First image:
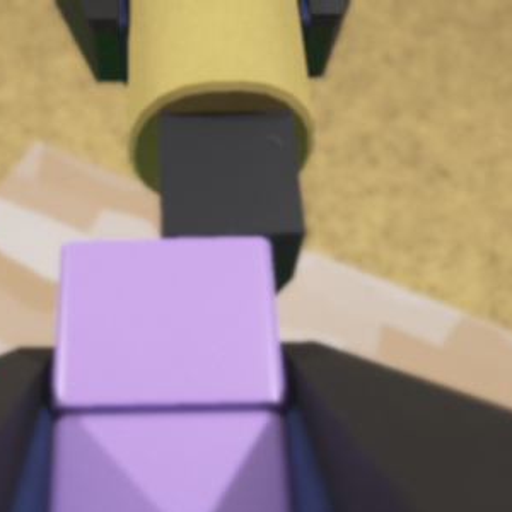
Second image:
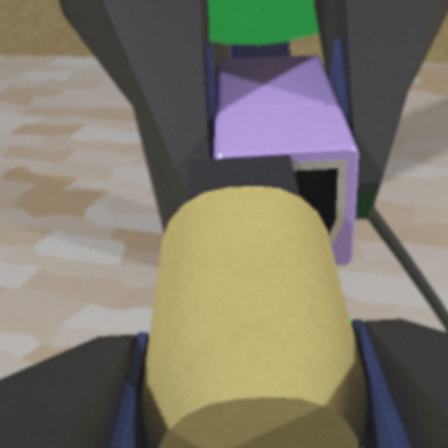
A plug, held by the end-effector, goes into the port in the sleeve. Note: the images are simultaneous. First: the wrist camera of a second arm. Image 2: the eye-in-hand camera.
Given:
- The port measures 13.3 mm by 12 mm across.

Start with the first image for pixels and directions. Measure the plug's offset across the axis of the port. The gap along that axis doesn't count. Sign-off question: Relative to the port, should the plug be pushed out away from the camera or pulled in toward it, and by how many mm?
Out away from the camera, 2.1 mm

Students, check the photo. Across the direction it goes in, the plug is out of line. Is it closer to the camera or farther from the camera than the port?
Closer

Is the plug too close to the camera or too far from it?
Too close

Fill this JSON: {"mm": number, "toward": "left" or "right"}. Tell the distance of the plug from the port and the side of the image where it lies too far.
{"mm": 6.1, "toward": "right"}

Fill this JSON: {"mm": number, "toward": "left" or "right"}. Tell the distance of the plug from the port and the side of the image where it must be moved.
{"mm": 6.1, "toward": "left"}
